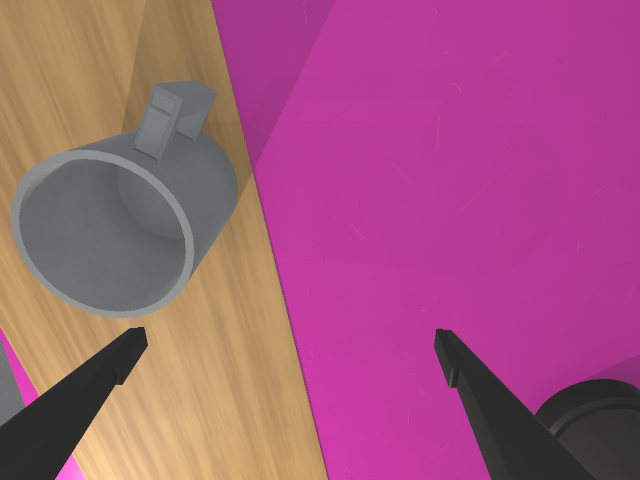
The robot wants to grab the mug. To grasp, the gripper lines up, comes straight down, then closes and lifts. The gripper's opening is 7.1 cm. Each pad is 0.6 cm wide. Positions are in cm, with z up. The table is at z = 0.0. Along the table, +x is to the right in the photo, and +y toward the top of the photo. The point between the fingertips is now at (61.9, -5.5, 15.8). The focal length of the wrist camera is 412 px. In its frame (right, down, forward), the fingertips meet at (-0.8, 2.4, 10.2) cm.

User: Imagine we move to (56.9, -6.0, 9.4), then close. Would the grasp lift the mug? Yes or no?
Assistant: No
